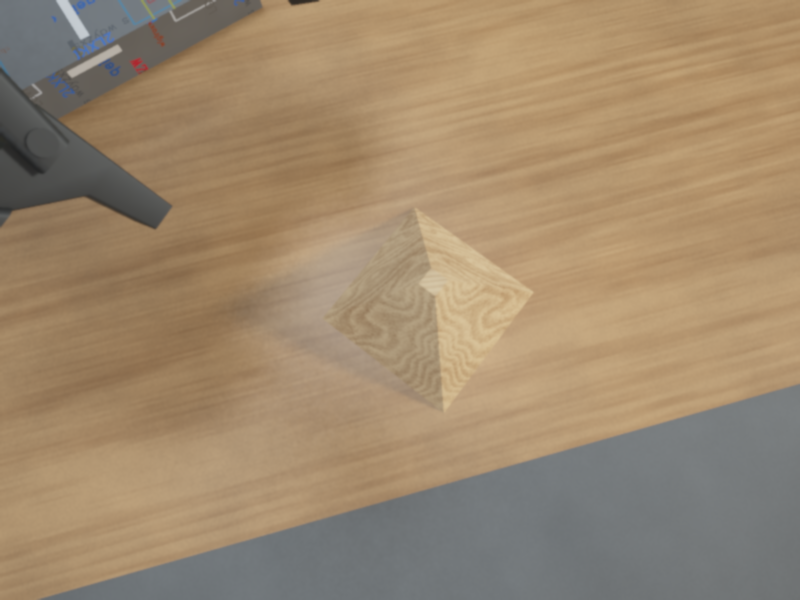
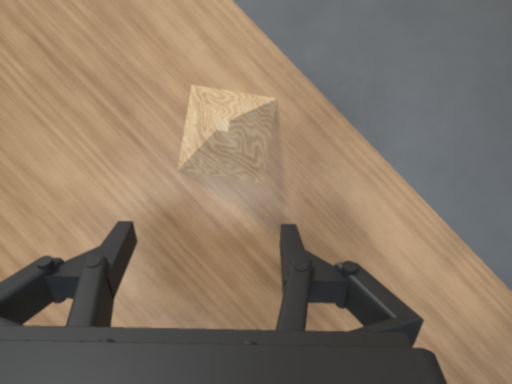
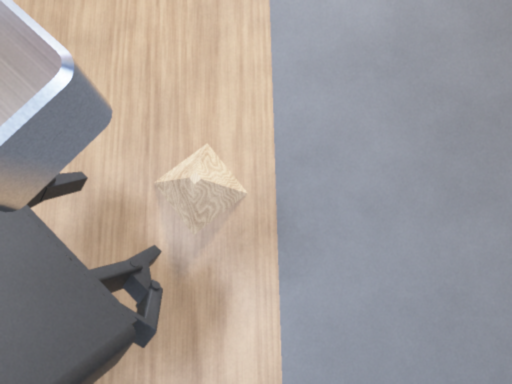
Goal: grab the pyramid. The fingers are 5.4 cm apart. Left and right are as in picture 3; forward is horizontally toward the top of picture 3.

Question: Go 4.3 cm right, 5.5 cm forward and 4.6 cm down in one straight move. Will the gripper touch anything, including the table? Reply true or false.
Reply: false
